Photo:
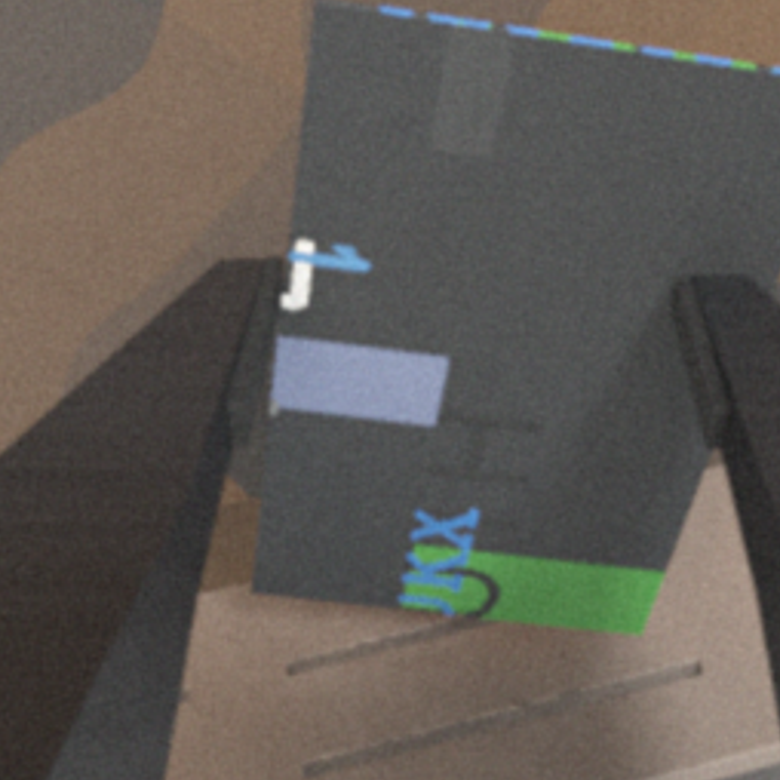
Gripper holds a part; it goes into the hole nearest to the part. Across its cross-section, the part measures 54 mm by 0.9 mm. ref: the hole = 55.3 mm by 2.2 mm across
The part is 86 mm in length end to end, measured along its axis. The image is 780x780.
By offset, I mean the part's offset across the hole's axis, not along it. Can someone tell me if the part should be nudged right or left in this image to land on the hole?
It should be nudged right.
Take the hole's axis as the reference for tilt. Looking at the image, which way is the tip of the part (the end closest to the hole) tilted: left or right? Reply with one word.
left
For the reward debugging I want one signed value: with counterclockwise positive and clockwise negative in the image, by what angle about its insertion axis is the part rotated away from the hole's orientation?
-13°
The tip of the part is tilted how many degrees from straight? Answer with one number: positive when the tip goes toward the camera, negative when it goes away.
+3°
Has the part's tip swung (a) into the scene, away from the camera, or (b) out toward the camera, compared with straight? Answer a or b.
b
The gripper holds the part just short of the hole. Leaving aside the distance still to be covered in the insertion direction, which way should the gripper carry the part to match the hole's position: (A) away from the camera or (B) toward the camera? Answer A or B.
A
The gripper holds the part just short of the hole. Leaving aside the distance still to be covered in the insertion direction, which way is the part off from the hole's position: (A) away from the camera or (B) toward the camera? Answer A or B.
B
